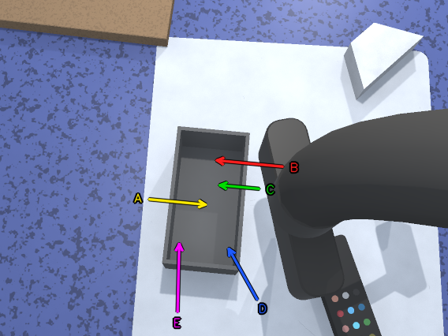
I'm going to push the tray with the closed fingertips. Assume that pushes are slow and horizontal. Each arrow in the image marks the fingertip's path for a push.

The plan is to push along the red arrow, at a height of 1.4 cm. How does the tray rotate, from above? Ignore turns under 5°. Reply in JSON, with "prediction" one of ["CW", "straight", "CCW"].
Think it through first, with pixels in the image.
The push goes from (282, 166) to (216, 160).
In the image, it goes mostly left.
The center of mass is at (206, 202).
The push's line passes above the center of mass.
Pushing left, above the center of mass, turns it counterclockwise.
Answer: {"prediction": "CCW"}
